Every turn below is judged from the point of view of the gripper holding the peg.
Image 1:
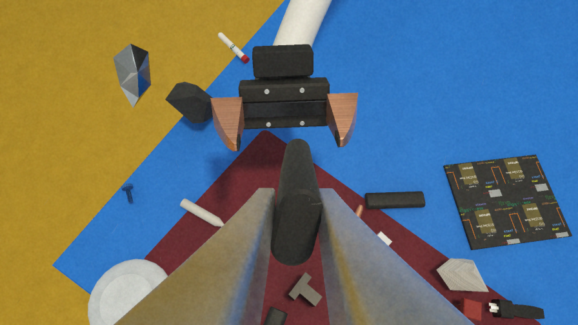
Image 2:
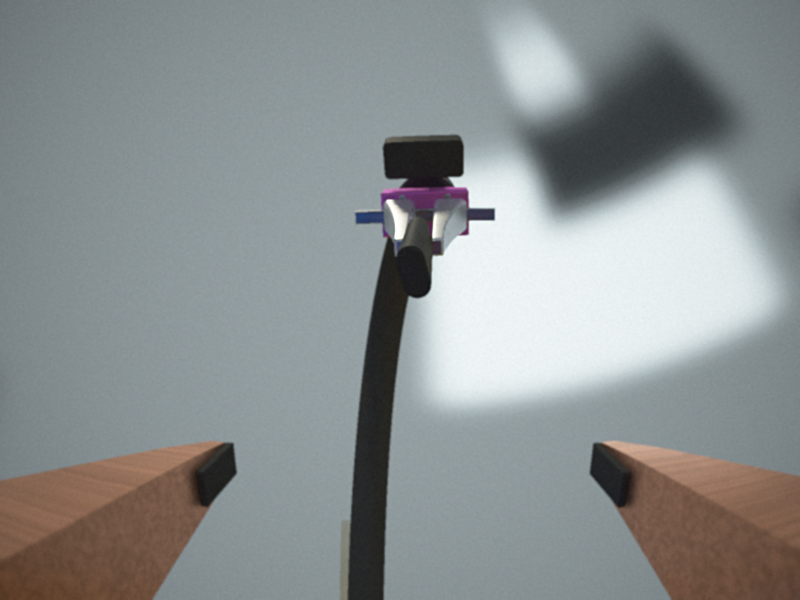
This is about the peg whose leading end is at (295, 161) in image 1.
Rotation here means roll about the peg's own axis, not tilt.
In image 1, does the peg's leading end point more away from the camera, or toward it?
away
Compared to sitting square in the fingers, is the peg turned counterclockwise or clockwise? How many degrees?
clockwise, 13°
